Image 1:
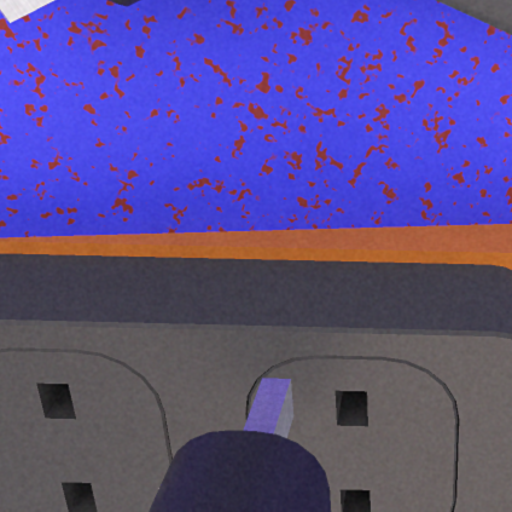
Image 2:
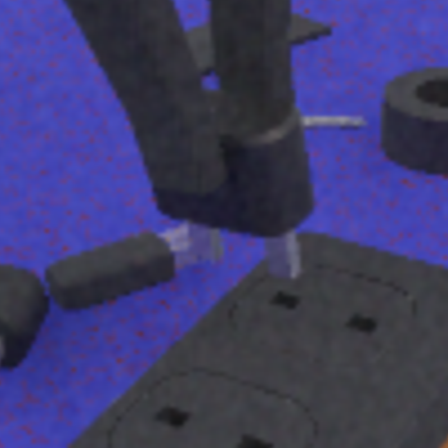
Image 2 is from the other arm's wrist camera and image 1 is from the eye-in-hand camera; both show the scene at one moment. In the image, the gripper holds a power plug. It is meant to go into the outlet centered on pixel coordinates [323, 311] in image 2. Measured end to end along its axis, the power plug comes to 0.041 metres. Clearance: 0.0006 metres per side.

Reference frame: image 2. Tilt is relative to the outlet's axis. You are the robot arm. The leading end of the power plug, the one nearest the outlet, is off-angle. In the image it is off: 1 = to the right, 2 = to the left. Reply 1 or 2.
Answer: 1
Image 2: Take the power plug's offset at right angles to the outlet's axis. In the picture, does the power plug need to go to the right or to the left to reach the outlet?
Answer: It needs to go to the right.
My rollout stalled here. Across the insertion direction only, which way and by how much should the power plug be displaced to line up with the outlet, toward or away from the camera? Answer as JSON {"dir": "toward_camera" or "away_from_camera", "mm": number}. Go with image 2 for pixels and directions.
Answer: {"dir": "toward_camera", "mm": 2.2}
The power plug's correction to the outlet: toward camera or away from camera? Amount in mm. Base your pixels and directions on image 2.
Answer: Toward camera, 2.2 mm.
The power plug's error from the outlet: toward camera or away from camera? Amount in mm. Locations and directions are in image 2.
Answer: Away from camera, 2.2 mm.
